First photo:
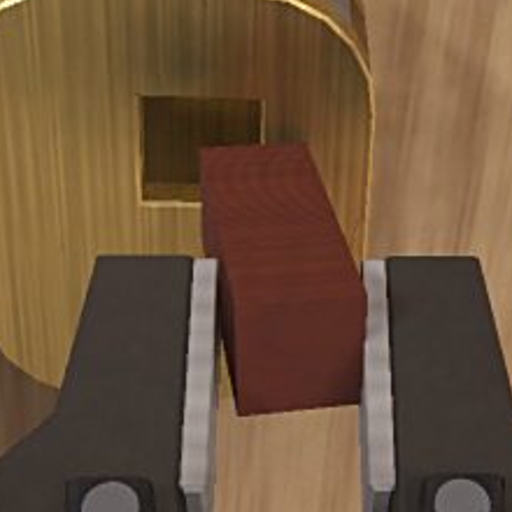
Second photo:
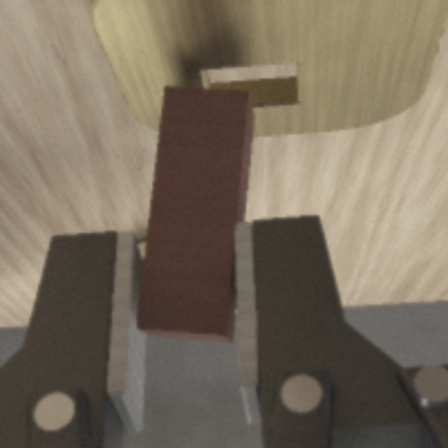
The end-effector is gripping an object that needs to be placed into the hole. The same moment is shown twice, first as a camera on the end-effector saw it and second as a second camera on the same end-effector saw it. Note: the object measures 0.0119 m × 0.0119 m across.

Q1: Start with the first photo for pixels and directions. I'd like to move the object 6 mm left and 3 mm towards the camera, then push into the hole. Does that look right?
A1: No. Swing the object's rear end 9° left and 6° away from the camera, pivoting on its tip. Then make that move, and push it straight in.
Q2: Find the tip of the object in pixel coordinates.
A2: (253, 192)
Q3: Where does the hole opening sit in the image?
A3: (200, 153)
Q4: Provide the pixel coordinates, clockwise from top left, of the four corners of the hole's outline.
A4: (137, 98), (261, 102), (259, 205), (141, 203)
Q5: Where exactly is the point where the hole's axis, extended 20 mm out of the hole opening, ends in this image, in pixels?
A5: (187, 252)
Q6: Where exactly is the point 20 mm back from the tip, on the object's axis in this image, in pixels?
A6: (279, 281)
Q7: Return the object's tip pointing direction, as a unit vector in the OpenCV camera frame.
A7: [-0.22, -0.44, 0.87]
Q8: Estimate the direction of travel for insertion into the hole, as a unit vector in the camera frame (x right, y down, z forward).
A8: [-0.06, -0.52, 0.85]
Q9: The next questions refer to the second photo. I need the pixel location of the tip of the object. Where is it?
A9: (211, 101)
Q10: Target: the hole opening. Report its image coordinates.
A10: (253, 88)
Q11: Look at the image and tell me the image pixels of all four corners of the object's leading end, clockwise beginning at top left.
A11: (164, 85), (249, 90), (254, 117), (176, 112)
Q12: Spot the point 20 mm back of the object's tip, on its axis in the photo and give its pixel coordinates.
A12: (196, 237)
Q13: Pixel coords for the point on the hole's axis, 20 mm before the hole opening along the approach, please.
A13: (261, 216)
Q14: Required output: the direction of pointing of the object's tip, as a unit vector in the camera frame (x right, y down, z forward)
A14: [0.09, -0.97, 0.24]
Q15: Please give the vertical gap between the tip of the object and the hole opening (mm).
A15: 3
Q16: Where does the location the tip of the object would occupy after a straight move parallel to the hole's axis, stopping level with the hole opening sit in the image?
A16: (210, 82)
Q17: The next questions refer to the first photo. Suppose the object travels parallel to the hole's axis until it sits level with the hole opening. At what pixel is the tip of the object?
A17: (254, 178)
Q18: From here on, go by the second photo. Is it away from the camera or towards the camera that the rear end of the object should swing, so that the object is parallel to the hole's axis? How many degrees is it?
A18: 6° towards
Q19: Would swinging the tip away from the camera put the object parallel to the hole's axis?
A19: yes
